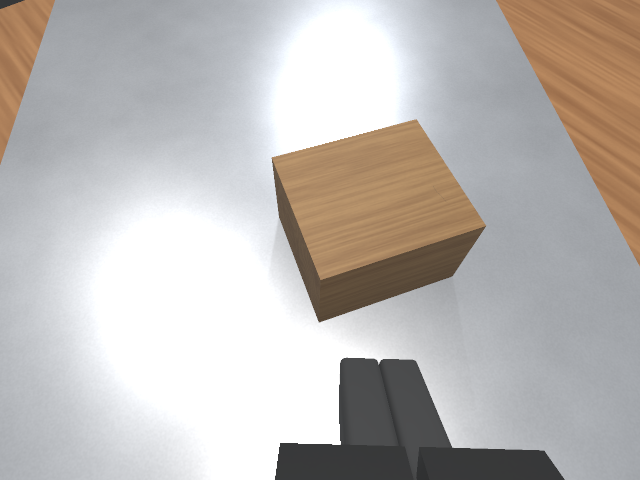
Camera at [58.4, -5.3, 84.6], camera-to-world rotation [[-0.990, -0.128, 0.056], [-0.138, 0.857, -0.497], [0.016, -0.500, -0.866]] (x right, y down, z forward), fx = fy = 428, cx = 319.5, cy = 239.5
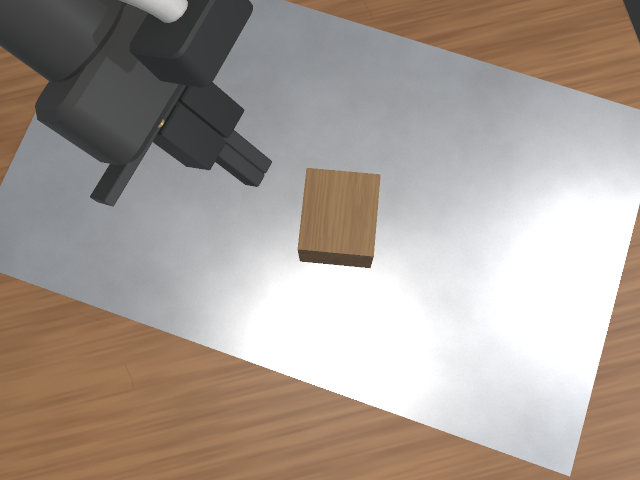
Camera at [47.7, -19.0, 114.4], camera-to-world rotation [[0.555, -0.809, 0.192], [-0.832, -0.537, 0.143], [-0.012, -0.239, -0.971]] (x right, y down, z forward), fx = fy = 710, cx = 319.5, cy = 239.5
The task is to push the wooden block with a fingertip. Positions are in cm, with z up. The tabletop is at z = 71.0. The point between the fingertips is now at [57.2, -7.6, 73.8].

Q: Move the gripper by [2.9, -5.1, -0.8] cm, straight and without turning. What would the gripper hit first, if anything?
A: The wooden block

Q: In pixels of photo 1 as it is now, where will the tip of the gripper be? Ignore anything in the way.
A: [296, 215]

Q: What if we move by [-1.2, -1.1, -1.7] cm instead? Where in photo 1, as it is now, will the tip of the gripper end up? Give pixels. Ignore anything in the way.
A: [411, 364]
